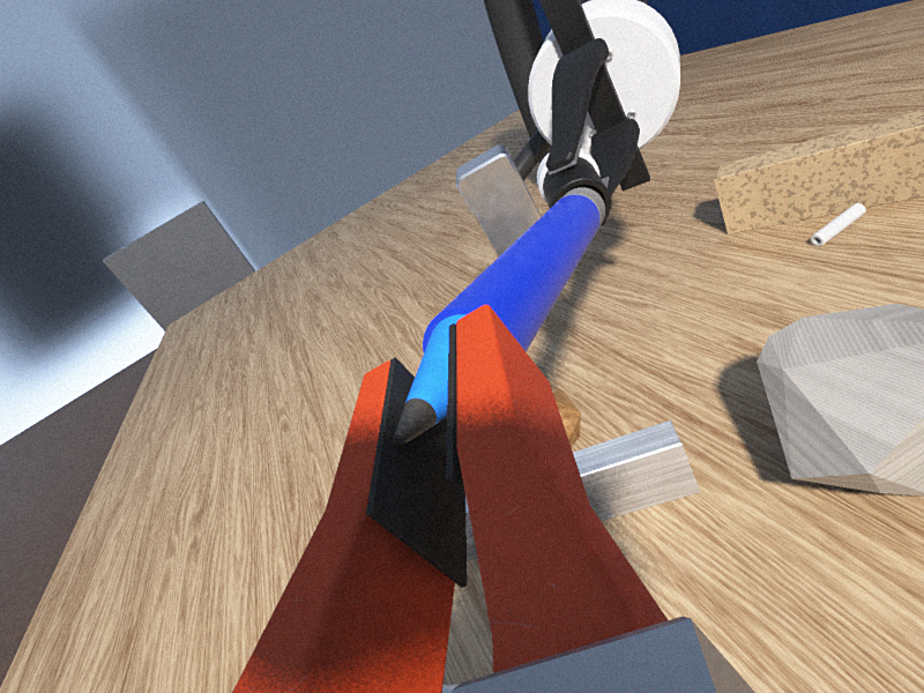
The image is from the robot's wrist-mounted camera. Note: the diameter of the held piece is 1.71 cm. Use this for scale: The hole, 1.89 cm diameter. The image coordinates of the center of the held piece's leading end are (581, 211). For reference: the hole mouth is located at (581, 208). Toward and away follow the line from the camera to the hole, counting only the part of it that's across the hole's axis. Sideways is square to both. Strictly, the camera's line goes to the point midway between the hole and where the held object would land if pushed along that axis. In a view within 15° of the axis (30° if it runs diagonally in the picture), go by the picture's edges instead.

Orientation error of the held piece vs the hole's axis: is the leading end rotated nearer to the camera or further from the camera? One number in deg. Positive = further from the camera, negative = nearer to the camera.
+19.4
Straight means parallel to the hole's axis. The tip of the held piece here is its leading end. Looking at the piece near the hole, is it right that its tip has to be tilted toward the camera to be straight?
Yes
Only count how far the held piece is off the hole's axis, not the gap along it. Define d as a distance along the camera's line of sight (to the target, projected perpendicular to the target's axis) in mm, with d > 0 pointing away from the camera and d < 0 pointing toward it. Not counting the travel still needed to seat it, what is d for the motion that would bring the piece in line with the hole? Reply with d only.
6.8
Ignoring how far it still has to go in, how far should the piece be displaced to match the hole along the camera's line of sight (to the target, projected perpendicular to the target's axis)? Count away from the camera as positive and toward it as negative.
+6.8 mm
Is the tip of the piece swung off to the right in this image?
Yes.
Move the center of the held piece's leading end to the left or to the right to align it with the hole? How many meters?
0.0005 m right
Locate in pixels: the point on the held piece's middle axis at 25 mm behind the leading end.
(569, 226)
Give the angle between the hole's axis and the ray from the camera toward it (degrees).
25.3
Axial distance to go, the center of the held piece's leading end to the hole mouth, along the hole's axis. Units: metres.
0.0168 m
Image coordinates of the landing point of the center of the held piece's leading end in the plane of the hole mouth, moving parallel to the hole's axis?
(573, 194)
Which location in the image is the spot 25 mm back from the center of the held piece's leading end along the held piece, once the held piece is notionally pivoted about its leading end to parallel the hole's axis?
(595, 241)
